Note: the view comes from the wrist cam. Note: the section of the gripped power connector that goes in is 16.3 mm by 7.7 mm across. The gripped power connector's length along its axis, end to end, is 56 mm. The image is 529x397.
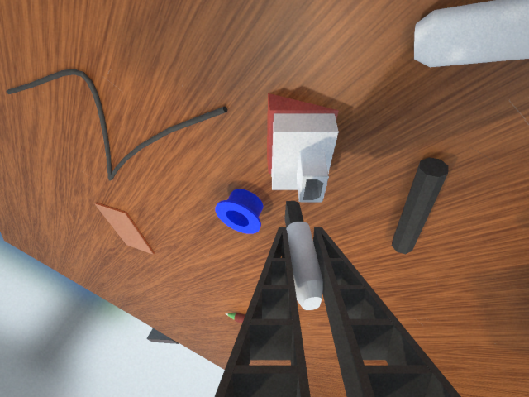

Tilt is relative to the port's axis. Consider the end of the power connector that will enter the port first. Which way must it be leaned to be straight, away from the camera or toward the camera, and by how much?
Toward the camera, 4°

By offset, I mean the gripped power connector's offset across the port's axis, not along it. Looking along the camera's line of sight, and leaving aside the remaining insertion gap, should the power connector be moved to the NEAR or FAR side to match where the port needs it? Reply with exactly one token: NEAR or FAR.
NEAR

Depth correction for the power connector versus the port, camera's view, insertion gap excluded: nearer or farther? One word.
nearer

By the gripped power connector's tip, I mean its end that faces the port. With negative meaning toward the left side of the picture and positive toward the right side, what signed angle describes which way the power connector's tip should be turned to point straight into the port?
+6°

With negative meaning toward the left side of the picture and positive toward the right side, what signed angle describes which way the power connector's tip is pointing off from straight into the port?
-6°

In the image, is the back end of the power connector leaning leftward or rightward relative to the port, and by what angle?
Rightward, 6°

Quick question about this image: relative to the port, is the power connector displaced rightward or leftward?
It's displaced leftward.

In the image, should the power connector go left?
No

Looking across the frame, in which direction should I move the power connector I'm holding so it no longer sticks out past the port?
To the right.
